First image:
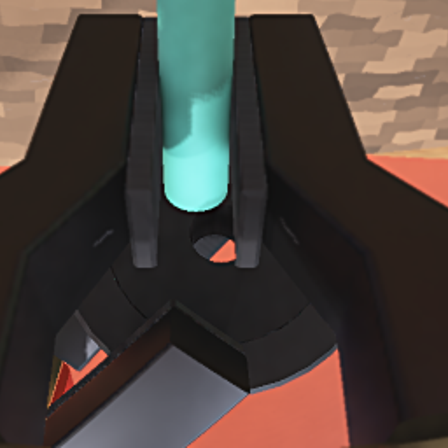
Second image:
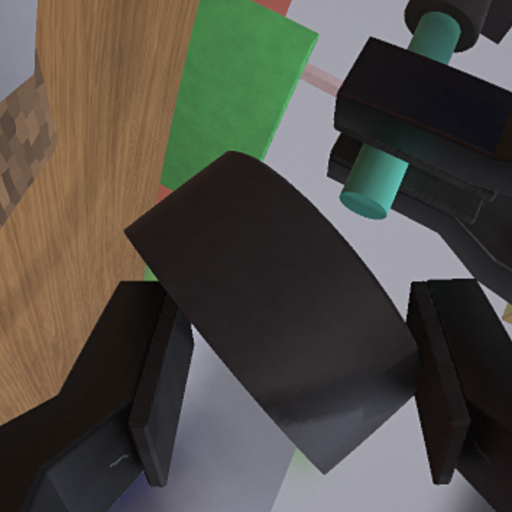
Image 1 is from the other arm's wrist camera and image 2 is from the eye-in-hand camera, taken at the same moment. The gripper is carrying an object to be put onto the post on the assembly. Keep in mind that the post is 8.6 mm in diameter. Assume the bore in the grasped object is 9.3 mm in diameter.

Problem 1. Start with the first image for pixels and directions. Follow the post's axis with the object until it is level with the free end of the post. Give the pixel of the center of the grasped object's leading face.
(222, 176)
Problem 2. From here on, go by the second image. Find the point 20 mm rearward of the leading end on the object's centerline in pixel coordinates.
(226, 350)
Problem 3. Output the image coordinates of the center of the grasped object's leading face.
(319, 273)
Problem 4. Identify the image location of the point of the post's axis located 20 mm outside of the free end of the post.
(314, 314)
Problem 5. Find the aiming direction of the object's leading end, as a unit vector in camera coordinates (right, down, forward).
[0.76, -0.61, 0.22]
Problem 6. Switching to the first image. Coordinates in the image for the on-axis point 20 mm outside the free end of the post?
(196, 271)
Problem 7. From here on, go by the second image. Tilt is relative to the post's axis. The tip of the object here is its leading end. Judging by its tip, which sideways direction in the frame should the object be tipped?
Left
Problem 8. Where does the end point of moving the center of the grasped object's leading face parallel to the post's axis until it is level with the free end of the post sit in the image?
(348, 209)
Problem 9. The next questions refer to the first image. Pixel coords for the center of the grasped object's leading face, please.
(220, 232)
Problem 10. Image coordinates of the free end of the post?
(196, 187)
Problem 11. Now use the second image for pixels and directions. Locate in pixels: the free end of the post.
(362, 206)
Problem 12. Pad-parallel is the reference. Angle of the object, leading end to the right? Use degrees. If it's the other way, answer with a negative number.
49.8
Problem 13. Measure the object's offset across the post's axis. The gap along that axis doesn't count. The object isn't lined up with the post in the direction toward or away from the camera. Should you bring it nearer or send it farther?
Nearer
